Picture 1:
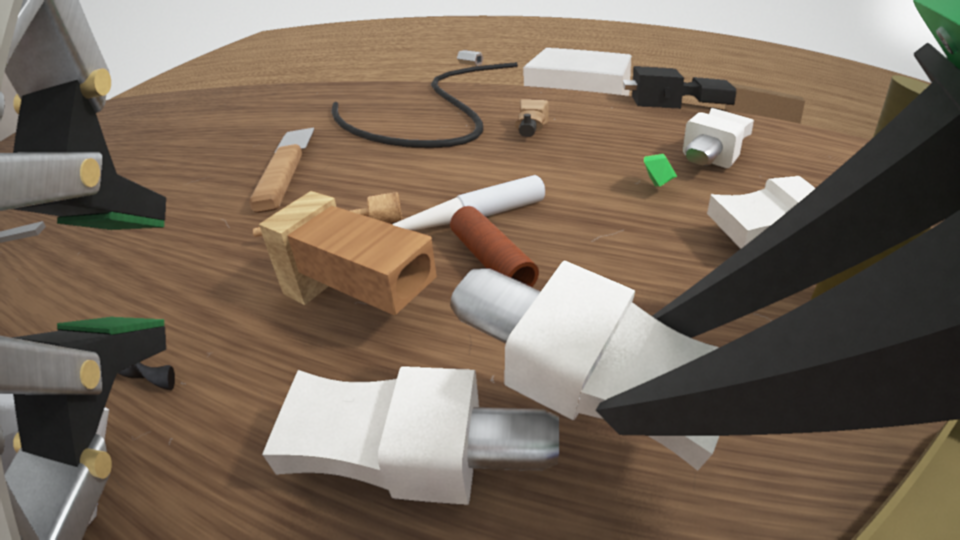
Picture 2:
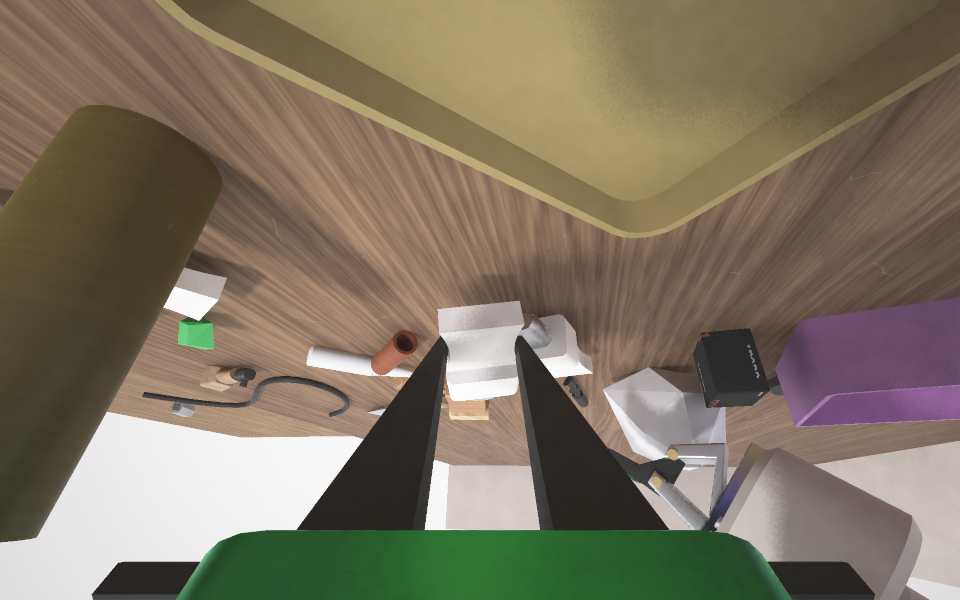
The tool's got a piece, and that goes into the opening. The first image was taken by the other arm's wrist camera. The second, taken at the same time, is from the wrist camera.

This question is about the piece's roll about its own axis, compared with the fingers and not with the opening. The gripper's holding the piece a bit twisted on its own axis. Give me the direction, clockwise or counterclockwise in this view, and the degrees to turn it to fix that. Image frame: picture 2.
Clockwise, 7°

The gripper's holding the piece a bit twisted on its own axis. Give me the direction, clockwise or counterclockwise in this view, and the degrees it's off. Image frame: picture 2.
Counterclockwise, 7°

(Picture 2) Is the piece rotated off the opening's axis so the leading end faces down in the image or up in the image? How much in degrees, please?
Down, 6°

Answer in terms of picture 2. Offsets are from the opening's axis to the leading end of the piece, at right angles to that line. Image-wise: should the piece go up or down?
Up

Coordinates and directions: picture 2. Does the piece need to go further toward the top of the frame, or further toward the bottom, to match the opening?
Further toward the top

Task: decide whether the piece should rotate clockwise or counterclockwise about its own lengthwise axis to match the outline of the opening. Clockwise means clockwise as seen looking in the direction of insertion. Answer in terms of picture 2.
Clockwise

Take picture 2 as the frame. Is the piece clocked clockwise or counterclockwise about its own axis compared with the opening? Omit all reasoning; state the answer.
Counterclockwise

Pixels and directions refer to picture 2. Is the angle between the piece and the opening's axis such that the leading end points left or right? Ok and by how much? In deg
Left, 1°
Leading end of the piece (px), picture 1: [464, 289]
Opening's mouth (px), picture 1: [413, 276]
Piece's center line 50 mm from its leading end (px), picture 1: [639, 371]
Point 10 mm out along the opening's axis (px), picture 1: [438, 285]
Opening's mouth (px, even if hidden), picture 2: [465, 381]
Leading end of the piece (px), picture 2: [482, 392]
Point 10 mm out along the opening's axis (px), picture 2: [464, 376]
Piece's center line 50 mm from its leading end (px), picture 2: [481, 346]
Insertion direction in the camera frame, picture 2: [0.02, 0.46, 0.89]
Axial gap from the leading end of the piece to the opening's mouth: 27.9 mm
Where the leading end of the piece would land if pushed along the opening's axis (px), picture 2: [483, 404]
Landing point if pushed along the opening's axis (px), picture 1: [385, 260]

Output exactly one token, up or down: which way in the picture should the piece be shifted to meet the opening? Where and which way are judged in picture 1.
down

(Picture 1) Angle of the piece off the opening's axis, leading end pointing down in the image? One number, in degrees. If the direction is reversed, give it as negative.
-5

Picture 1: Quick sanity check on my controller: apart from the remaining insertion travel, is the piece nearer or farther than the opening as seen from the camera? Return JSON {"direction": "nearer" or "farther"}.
{"direction": "nearer"}

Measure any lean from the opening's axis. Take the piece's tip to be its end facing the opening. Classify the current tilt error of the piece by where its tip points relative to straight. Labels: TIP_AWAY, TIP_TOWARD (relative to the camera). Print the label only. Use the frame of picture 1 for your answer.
TIP_TOWARD

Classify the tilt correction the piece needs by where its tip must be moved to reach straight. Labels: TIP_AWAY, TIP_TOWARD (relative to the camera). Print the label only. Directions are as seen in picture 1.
TIP_AWAY
